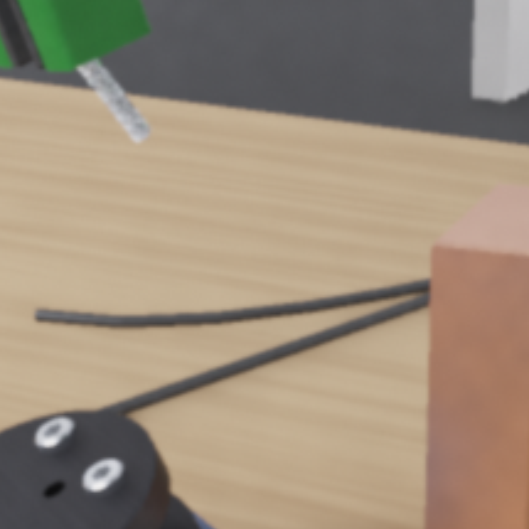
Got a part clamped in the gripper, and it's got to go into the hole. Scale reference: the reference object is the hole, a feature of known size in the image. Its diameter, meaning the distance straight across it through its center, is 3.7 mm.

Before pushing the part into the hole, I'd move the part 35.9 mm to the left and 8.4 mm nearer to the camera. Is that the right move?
Not yet. Swing the part's tail end 10° to the right and 17° further from the camera, pivoting on its leading end. Then make that move, and guide it straight in.
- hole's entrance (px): (54, 489)
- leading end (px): (142, 133)
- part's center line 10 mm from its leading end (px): (107, 88)
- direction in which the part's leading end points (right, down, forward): [0.43, 0.45, 0.78]
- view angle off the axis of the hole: 60°
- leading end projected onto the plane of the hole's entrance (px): (250, 351)
